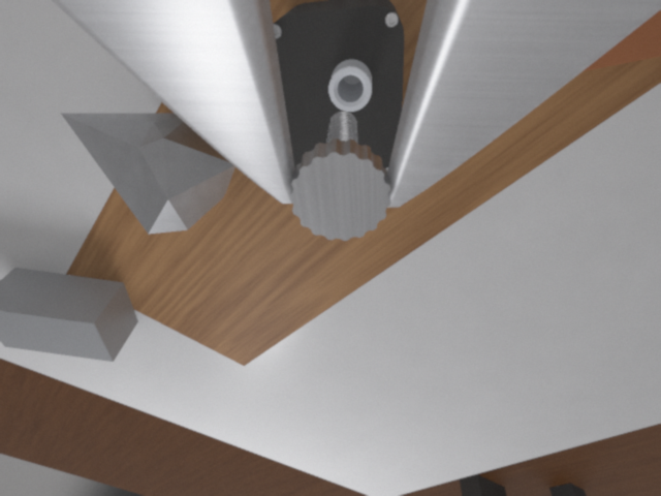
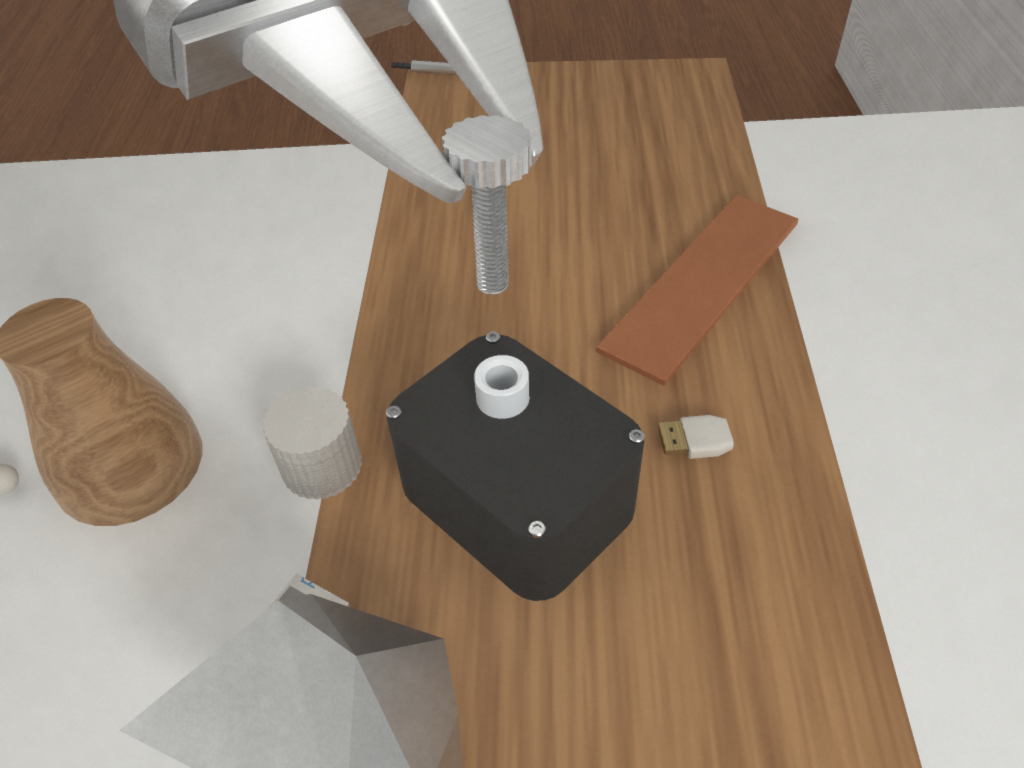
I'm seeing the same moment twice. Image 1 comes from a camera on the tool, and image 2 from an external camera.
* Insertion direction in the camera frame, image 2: [0.04, 0.66, 0.75]
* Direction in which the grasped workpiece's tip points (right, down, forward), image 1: [0.04, -0.62, 0.78]
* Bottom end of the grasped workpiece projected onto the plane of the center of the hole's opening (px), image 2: [498, 374]
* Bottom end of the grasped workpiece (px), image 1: [342, 124]
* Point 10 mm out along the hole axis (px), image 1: [349, 97]
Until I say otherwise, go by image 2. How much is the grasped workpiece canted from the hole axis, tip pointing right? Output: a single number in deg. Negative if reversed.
-1.2
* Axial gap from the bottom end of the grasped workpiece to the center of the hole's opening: 42.1 mm
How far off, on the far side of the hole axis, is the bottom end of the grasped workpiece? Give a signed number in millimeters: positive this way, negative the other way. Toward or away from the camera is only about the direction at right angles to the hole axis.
0.0
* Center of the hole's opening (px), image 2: [501, 374]
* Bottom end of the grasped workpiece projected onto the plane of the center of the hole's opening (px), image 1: [348, 88]
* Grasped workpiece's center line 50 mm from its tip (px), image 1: [340, 198]
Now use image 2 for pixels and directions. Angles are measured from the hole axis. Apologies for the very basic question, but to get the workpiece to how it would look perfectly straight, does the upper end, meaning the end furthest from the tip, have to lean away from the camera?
No
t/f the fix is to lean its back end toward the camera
true
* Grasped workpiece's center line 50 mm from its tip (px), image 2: [486, 140]
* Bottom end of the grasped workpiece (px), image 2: [492, 285]
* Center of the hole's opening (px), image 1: [350, 90]
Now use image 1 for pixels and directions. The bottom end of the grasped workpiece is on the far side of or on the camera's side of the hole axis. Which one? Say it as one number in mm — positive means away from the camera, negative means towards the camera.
-0.4
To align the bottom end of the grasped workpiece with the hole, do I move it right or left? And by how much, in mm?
Right, 0.8 mm
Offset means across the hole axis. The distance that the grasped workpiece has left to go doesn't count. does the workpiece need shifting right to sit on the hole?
yes
